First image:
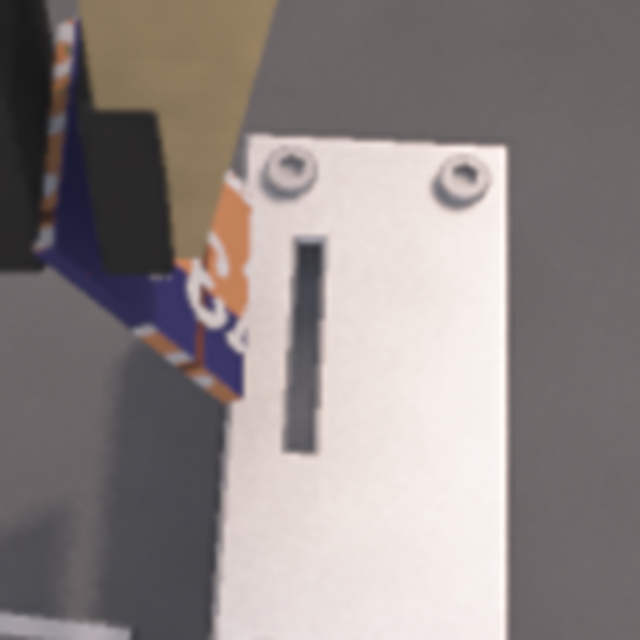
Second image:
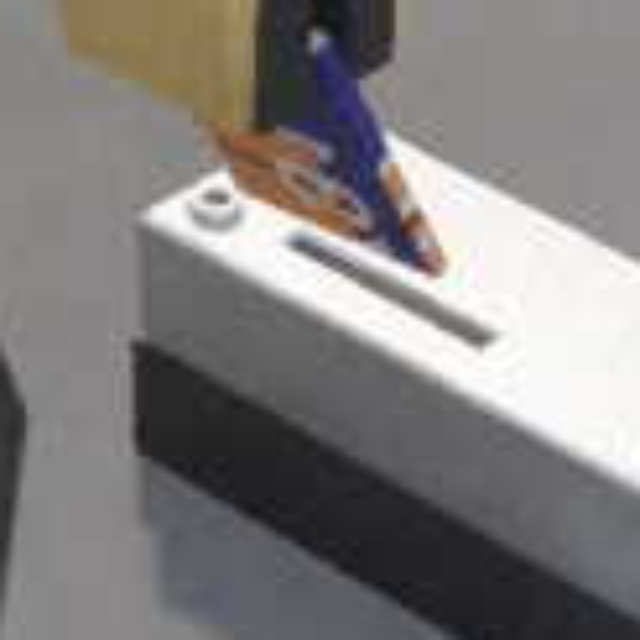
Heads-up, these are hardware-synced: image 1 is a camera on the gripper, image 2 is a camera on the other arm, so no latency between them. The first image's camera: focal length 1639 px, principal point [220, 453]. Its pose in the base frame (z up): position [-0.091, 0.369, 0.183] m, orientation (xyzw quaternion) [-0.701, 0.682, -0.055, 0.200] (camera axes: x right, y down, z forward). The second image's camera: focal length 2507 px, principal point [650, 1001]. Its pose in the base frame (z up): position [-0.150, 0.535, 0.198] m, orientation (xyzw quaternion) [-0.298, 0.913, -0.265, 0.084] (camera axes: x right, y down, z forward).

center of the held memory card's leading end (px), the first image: [240, 296]
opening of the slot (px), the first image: [305, 341]
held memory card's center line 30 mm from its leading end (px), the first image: [68, 143]
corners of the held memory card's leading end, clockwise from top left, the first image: [235, 199], [253, 194], [244, 400], [225, 404]
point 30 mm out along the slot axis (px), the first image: [318, 202]
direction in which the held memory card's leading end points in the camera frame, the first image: [0.51, 0.37, 0.78]
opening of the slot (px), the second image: [389, 287]
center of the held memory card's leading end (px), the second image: [342, 228]
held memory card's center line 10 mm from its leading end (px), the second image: [305, 163]
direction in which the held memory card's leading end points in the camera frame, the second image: [0.23, 0.30, 0.93]
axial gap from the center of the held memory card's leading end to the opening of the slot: 9.5 mm
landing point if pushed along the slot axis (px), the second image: [340, 316]
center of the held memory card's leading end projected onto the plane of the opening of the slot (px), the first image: [239, 336]
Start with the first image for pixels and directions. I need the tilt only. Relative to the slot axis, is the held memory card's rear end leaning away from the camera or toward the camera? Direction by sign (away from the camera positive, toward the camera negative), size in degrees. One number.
+3
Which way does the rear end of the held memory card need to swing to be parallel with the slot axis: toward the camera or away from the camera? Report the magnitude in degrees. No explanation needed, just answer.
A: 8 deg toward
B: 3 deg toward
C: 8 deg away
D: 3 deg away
B
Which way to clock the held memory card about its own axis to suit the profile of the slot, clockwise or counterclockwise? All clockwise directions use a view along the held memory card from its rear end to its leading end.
clockwise
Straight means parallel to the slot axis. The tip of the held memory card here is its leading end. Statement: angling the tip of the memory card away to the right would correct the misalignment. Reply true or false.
false
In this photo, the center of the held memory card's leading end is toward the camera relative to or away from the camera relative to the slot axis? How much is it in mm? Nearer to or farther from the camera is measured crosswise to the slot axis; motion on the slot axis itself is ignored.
away, 0.3 mm
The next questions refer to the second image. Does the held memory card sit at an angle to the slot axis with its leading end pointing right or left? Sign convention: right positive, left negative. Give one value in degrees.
+20
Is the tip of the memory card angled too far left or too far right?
Too far right
